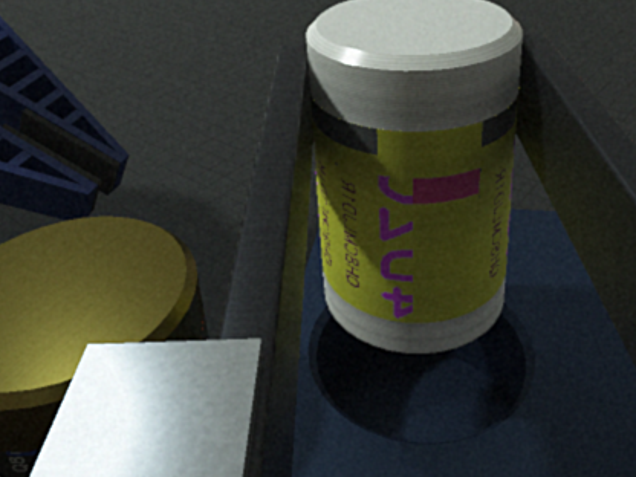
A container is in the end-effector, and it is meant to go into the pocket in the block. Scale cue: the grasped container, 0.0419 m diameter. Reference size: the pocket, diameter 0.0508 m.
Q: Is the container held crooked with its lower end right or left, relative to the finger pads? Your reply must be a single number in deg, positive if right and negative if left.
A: 0
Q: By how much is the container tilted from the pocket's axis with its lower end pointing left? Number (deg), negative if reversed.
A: 0
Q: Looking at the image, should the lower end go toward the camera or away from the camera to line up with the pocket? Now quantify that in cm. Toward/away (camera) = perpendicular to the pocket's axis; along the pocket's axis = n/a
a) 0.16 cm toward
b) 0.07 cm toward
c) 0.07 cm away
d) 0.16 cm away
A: a
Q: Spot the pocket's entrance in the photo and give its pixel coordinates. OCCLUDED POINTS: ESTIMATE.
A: x=419, y=344
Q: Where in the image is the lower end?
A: x=413, y=291
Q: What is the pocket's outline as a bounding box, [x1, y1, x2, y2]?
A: [316, 275, 526, 436]
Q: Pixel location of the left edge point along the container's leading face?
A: x=334, y=288
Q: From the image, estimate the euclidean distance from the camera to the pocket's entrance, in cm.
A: 17.7 cm
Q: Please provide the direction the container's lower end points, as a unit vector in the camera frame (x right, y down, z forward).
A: [0.05, 0.91, 0.42]
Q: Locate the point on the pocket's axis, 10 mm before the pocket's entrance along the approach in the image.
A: x=419, y=313
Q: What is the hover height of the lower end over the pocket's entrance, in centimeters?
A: 1.52
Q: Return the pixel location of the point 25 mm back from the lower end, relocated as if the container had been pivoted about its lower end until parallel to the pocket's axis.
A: x=412, y=203
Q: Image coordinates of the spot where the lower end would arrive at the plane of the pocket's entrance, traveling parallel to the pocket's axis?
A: x=413, y=339
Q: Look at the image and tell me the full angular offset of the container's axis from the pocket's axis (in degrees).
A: 0
